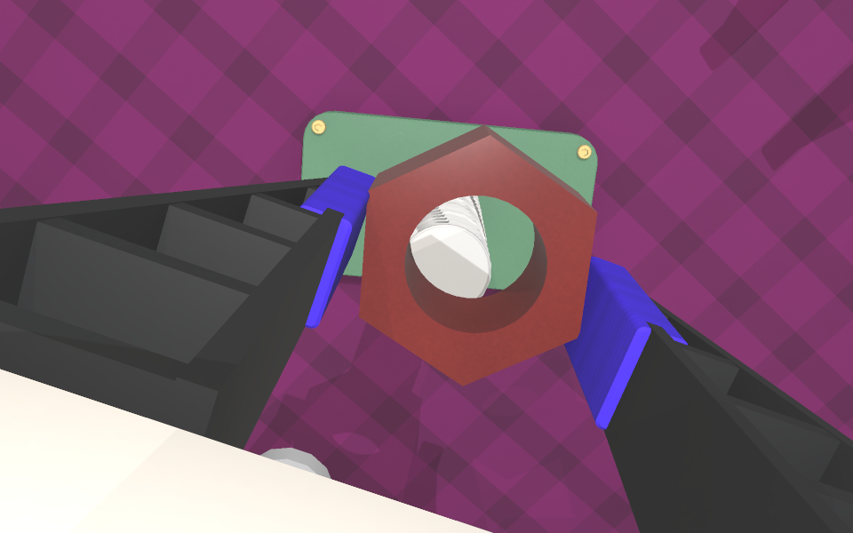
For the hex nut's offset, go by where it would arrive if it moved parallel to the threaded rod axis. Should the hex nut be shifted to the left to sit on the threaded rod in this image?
Yes
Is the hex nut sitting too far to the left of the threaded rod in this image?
No
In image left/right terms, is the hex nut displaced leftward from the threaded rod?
No
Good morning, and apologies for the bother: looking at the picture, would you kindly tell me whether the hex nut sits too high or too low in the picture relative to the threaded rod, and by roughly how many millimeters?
Too high, by 17.4 mm
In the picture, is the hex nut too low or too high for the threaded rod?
It's too high in the picture.
